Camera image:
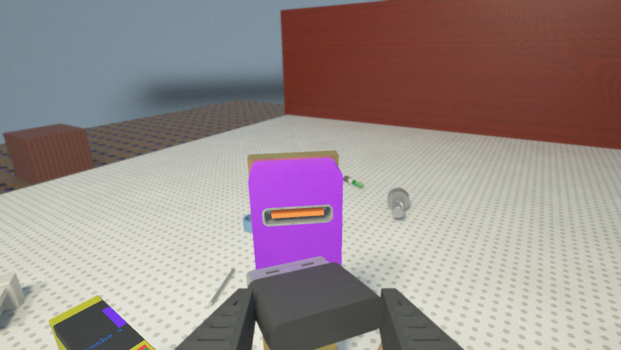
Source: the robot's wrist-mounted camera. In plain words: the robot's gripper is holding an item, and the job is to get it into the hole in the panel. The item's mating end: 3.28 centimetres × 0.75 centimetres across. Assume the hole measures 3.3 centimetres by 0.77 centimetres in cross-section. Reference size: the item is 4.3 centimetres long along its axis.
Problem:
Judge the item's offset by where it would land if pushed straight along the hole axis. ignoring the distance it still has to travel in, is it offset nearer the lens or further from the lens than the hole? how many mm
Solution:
further from the lens, 6.1 mm
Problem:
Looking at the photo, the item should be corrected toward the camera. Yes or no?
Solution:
Yes
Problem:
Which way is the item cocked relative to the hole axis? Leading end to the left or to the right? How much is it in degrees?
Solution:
Left, 17 degrees
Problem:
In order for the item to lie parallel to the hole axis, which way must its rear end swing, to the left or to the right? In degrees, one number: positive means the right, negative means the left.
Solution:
-17
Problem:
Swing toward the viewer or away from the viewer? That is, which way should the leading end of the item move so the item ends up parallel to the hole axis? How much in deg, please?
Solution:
Toward, 12 degrees
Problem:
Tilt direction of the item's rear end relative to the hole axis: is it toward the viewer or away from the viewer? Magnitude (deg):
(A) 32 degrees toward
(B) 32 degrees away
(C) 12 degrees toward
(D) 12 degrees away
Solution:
C
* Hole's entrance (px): (297, 215)
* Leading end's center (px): (286, 271)
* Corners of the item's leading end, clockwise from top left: (245, 271), (323, 255), (324, 272), (247, 289)
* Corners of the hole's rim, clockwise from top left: (264, 210), (330, 206), (330, 220), (265, 224)
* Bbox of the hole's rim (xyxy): [264, 206, 330, 224]
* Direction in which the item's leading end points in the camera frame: [-0.37, -0.11, 0.92]
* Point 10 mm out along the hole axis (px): (299, 225)
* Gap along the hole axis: 36.2 mm
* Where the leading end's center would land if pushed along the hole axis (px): (283, 227)
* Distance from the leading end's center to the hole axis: 9.8 mm
